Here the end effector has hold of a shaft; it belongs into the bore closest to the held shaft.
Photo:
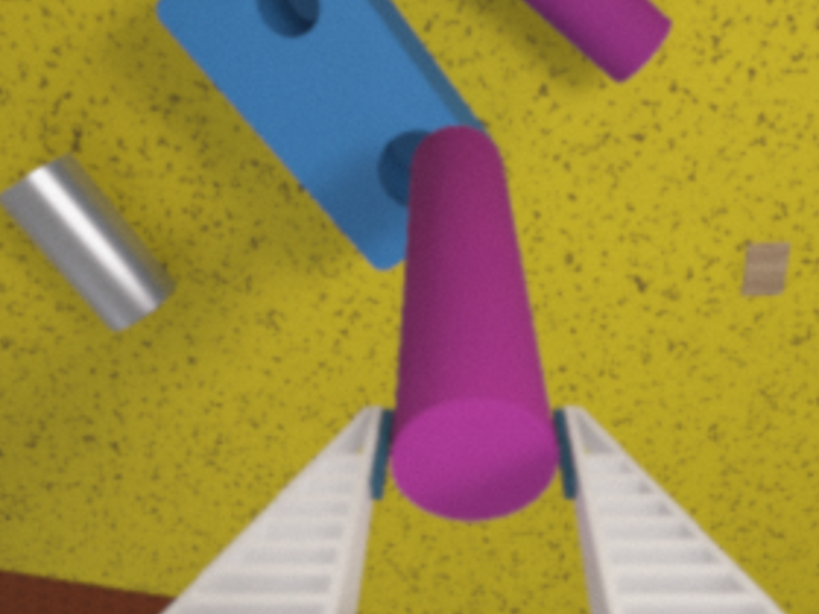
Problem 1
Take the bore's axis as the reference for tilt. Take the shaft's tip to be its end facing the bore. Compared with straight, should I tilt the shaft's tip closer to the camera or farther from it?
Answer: Farther from the camera.

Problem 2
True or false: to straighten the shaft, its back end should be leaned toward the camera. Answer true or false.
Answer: true

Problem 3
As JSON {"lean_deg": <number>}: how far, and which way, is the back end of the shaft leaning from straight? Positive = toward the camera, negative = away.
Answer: {"lean_deg": -5}

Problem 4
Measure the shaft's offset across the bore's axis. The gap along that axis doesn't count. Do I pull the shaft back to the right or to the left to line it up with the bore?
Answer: left

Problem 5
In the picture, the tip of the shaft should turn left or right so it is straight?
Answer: right

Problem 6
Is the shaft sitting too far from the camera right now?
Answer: No
